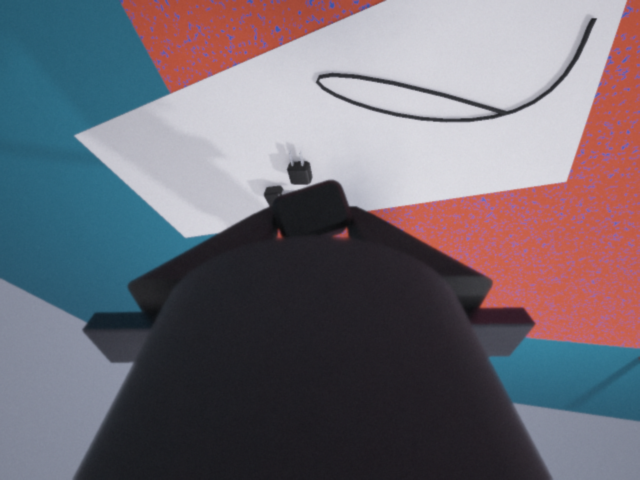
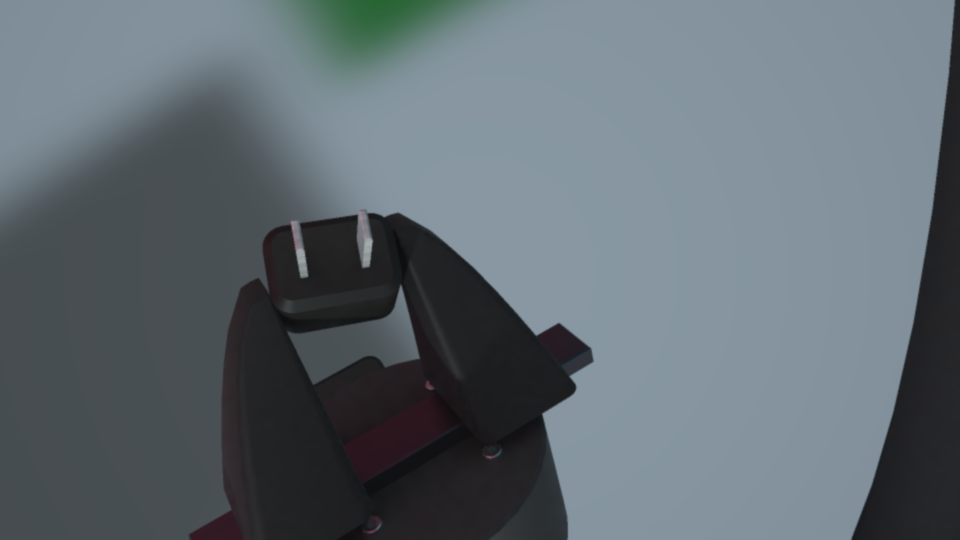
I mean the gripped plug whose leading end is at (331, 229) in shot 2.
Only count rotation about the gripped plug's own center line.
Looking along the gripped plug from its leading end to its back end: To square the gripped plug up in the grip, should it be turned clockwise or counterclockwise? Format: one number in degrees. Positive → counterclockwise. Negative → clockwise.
18
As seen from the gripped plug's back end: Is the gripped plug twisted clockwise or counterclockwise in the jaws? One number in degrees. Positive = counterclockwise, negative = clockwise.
18
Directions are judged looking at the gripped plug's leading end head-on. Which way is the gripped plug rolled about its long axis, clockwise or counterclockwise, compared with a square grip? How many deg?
18° clockwise
